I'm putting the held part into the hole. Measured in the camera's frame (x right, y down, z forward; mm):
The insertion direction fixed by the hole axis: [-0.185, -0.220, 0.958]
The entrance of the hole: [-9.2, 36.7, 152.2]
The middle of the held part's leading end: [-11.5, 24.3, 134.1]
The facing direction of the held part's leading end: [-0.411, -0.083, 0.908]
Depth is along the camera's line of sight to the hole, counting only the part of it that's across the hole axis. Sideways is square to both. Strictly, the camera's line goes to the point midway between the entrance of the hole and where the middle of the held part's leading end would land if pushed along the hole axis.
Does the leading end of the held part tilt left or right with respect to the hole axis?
left
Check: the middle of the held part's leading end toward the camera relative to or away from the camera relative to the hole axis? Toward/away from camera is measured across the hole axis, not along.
toward
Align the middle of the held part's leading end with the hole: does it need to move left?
no
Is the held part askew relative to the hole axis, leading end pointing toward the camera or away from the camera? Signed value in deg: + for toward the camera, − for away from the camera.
-4
